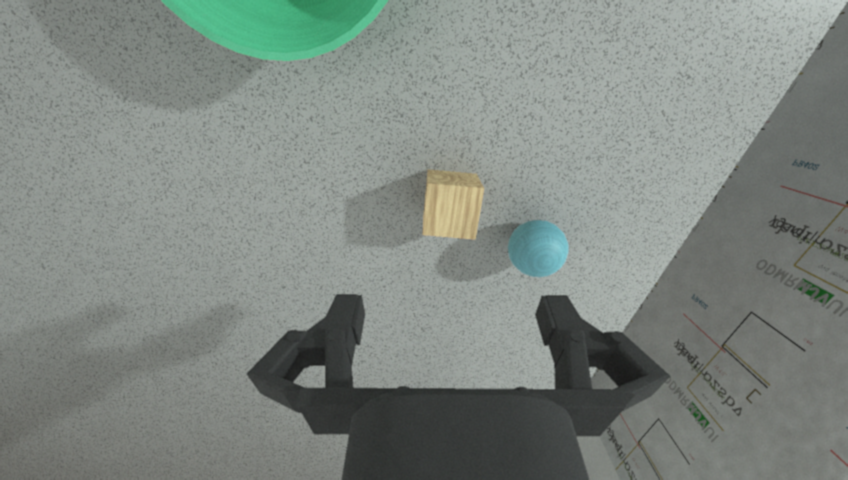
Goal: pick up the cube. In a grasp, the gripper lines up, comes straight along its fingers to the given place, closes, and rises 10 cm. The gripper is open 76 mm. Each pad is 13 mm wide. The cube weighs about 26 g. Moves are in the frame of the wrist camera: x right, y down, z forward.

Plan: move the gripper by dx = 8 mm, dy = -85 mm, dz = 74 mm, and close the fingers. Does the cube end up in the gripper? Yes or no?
No

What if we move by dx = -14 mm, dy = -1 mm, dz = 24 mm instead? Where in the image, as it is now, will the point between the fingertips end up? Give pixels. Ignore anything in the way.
(420, 292)

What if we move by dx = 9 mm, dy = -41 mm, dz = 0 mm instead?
(471, 211)

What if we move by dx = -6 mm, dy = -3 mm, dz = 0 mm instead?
(436, 297)

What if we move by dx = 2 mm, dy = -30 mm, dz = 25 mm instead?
(450, 237)
